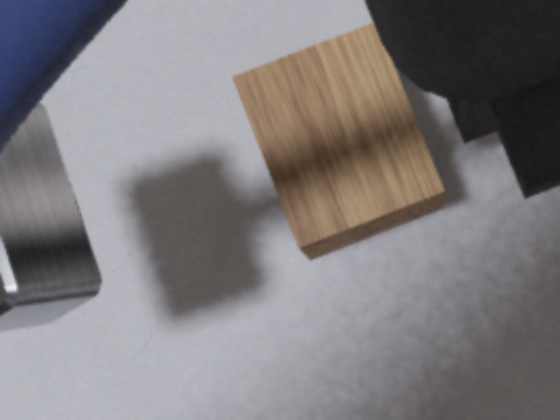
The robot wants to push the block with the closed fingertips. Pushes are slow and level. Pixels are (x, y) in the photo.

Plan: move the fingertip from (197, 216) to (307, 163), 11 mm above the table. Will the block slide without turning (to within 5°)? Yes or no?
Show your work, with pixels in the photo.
In the photo, it goes mostly right.
The center of mass is at (342, 145).
The push's line passes through the center of mass.
Pushing right, through the center of mass, slides it with almost no turn.
Answer: Yes
